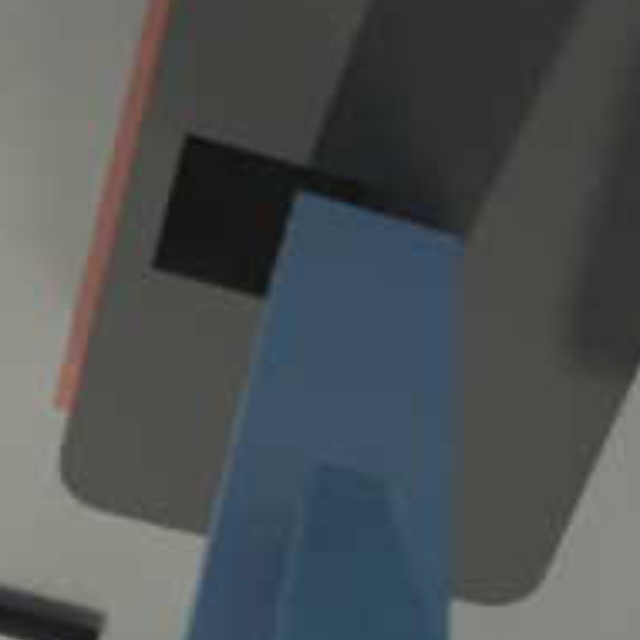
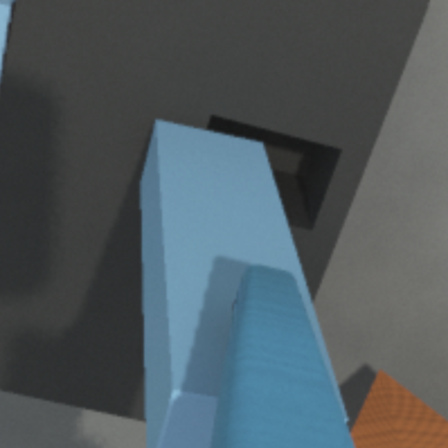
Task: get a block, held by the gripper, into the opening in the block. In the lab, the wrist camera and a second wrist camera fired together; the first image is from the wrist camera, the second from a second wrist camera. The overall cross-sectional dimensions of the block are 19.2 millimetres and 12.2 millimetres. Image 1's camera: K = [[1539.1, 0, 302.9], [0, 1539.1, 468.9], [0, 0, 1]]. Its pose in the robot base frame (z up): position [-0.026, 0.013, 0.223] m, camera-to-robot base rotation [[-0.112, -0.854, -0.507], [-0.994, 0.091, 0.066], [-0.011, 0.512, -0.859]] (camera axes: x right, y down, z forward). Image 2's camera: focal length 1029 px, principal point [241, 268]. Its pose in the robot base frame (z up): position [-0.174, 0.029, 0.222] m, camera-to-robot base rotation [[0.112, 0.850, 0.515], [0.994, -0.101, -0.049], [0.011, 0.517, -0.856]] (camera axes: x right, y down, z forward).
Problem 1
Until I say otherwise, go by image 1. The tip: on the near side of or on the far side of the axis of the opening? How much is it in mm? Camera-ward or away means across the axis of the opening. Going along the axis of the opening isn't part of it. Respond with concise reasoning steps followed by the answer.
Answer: Image 1: tip at [363, 258], opening at [269, 230]
Image 2: tip at [201, 162], opening at [263, 174]
Let g be the gap along the axis, d the offset away from image 1's camera, and s the offset to the right in image 1
s ≈ 11.0 mm
In image 1 it looks 2.4 mm out along the axis: 0.37 g + 0.92 d - 0.08 s = 2.4
In image 2 it looks -2.9 mm out along the axis: 0.44 g - 0.9 d - 0.07 s = -2.9
Solving: g = 1.3 mm, d = 3.0 mm
So: Far side, 3.0 mm
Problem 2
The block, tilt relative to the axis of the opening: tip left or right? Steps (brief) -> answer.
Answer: Tip at [363, 258]
30 mm back along its center line: [345, 390]
If it were straight, that would be at [370, 377]
The difference has a component of 25.1 px left
At about 10.04 px/mm, that's 25.1 / 10.04 = 2.5 mm
Its rear end leans asin(2.5 / 30) = 5° that way, so its tip points right
So: Right
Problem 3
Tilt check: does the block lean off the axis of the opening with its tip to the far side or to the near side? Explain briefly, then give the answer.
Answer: Tip at [363, 258]
30 mm back along its center line: [345, 390]
If it were straight, that would be at [370, 377]
The difference has a component of 13.5 px to the far side
At about 8.91 px/mm, that's 13.5 / 8.91 = 1.5 mm
Its rear end leans asin(1.5 / 30) = 3° that way, so its tip points to the near side
So: Near side
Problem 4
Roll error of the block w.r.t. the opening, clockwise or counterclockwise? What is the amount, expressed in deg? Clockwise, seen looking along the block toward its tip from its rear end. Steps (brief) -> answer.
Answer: Across its tip, its midline runs from [284, 235] to [442, 281]
Matched to the opening, that would run from [284, 234] to [442, 282]
So it's rolled about 1° counterclockwise
So: Counterclockwise, 1°
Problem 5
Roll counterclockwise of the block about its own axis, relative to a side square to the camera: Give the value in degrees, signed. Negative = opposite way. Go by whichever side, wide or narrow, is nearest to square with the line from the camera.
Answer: -9
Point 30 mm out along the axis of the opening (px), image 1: [260, 344]
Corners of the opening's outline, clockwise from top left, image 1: [185, 132], [391, 190], [347, 321], [150, 268]
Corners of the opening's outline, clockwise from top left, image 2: [210, 114], [342, 149], [312, 230], [185, 198]
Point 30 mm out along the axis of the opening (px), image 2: [268, 259]
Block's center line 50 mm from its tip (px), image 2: [223, 303]
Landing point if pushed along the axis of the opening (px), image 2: [201, 159]
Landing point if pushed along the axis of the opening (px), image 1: [363, 254]
